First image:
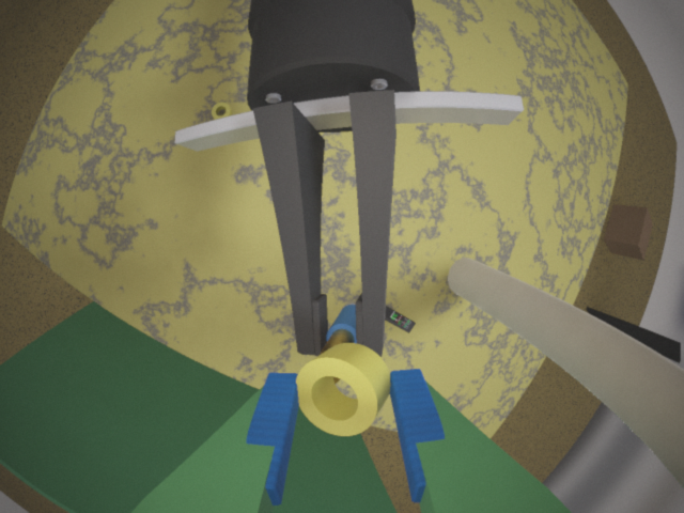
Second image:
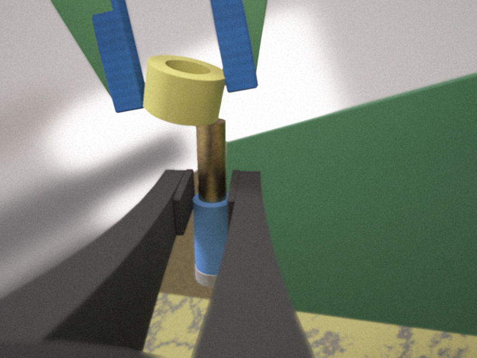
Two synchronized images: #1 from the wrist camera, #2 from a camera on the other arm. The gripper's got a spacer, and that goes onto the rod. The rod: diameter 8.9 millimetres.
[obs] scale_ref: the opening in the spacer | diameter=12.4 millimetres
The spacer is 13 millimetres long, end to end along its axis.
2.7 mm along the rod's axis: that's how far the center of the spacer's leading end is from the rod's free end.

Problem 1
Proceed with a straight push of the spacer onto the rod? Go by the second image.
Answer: Not yet. Tilt the spacer's rear end 11 deg left and 9 deg away from the camera, pivoting on its leading end. Shift the spacer 8.2 mm right and 1.4 mm toward the camera. Then slide it straight on.
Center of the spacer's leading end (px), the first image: (353, 379)
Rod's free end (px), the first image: (326, 372)
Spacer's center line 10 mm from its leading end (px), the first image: (338, 394)
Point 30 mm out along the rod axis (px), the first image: (291, 440)
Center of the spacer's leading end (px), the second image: (181, 110)
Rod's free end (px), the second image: (210, 120)
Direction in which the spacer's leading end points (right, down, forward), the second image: [-0.21, 0.85, 0.48]
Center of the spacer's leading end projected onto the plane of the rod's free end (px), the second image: (182, 120)
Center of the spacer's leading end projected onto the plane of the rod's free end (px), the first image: (354, 374)
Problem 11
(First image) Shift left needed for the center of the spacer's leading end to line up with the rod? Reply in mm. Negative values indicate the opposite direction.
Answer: 7.8
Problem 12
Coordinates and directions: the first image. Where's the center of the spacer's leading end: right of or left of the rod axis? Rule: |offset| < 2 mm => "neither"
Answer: Right
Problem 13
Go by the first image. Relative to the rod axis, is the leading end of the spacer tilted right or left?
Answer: Right
